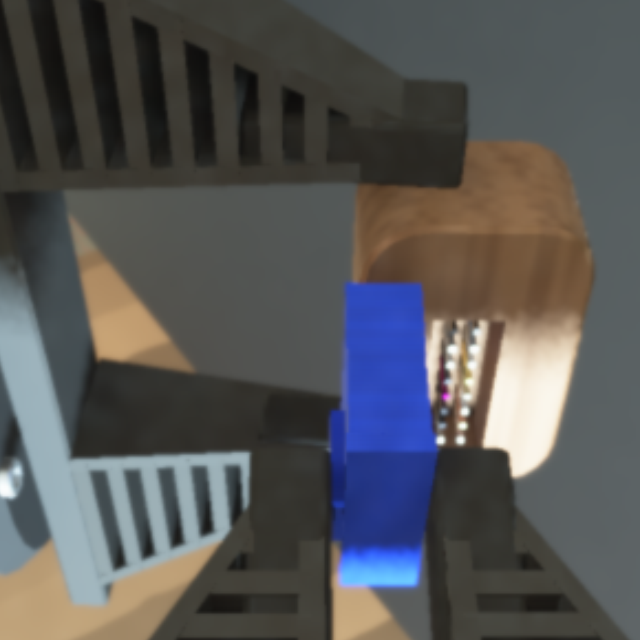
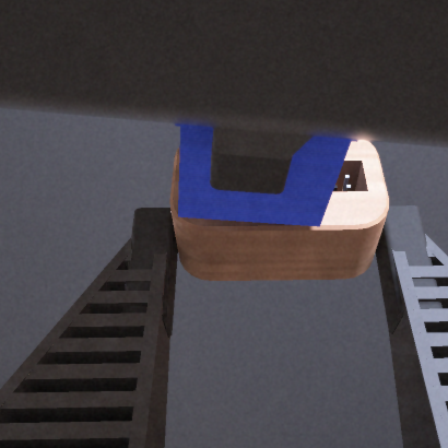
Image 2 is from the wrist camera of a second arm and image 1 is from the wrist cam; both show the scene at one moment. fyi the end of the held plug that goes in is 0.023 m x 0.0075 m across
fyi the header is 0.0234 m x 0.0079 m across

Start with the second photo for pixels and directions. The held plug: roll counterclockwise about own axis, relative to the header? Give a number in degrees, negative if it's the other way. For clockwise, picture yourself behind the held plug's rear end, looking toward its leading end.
0
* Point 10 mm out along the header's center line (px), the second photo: [306, 134]
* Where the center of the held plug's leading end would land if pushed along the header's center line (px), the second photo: [249, 219]
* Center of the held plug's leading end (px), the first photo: [377, 357]
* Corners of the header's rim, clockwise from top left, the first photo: [434, 320], [505, 321], [480, 464], [418, 464]
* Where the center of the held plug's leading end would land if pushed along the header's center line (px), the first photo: [376, 335]
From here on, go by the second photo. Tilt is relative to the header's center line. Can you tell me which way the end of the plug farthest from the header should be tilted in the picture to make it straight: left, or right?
Left
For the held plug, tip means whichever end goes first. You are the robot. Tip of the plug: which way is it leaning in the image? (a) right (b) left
b
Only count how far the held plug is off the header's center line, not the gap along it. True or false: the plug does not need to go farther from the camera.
False
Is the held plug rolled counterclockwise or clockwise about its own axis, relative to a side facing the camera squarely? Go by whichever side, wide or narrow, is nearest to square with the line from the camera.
Counterclockwise
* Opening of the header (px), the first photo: [458, 398]
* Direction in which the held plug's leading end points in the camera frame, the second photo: [-0.13, 0.61, 0.78]
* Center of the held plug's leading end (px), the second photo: [249, 205]
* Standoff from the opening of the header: 3.6 mm
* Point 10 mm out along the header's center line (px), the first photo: [467, 461]
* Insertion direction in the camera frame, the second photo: [-0.01, 0.62, 0.78]
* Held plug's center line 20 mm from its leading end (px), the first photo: [383, 513]
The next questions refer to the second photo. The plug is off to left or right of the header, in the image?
Left
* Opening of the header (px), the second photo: [301, 176]
